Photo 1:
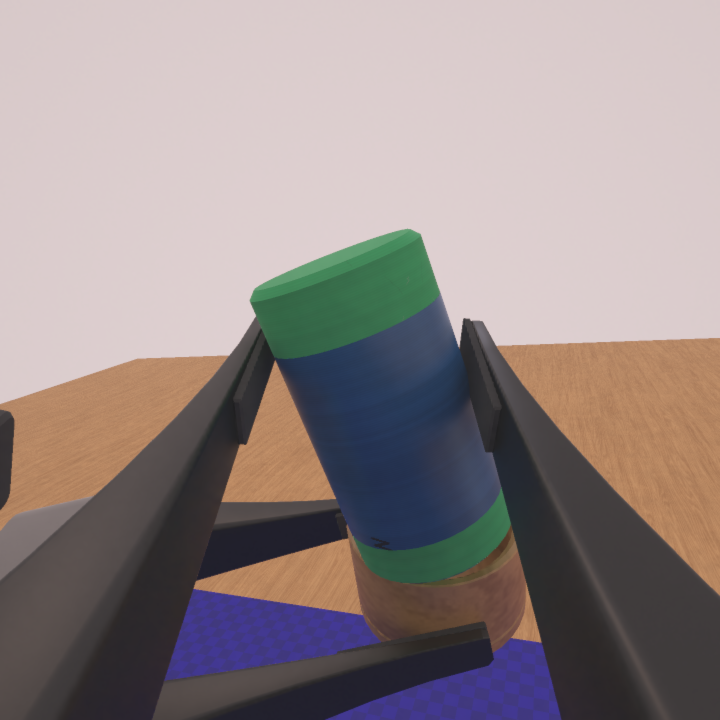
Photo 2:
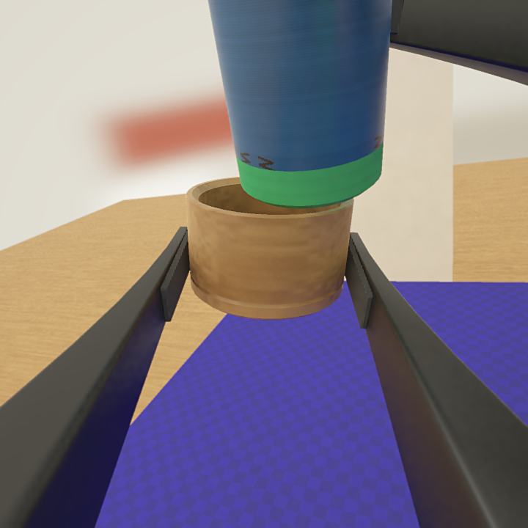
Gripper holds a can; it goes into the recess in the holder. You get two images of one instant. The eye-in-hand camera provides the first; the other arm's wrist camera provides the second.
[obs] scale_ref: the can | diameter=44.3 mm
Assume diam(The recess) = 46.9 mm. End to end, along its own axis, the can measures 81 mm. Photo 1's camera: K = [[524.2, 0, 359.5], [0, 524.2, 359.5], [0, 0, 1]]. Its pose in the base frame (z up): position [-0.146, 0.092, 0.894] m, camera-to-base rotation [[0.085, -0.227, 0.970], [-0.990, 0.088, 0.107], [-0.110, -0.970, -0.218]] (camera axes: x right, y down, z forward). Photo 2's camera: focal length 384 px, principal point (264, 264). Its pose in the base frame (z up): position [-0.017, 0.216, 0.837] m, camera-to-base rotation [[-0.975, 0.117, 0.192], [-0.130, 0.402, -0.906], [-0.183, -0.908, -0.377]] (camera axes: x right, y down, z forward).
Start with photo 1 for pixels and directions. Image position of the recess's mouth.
(433, 514)

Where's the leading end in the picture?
(436, 530)

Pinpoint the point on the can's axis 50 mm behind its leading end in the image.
(375, 373)

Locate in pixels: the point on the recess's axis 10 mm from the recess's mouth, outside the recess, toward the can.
(431, 488)

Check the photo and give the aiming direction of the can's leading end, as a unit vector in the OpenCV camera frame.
[0.35, 0.90, 0.26]

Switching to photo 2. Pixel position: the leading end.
(309, 177)

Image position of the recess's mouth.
(269, 192)

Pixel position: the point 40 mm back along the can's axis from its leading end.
(300, 34)

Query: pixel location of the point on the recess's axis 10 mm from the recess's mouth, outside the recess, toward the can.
(270, 161)

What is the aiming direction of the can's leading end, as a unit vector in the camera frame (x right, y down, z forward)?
[0.13, 0.79, 0.60]

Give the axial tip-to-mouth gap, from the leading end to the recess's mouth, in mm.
5.6 mm

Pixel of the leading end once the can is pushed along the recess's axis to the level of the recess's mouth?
(308, 194)

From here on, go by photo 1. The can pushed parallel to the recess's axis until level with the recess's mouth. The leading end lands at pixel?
(437, 545)

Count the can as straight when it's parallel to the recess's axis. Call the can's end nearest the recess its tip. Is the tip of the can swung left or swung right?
It's swung right.

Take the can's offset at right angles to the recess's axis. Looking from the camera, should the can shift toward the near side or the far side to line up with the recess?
Far side

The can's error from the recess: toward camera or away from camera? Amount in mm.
Toward camera, 12.7 mm.

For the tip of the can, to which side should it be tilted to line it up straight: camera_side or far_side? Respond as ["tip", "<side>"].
["tip", "far_side"]

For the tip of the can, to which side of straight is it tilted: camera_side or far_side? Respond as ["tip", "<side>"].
["tip", "camera_side"]

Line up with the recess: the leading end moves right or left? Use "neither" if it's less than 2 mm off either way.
neither

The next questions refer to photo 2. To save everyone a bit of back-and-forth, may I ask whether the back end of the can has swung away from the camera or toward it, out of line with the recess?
Toward
